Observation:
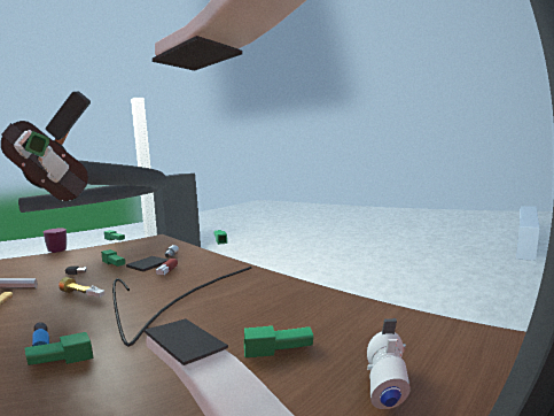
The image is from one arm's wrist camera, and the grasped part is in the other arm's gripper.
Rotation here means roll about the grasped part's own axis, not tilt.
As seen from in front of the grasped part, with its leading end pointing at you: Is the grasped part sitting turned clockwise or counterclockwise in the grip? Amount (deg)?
Counterclockwise, 18 deg

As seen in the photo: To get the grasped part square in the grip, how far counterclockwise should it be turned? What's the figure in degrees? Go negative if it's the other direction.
-18

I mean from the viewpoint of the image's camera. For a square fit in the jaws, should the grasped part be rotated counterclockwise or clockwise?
Clockwise

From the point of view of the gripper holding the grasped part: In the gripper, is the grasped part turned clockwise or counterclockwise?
Clockwise
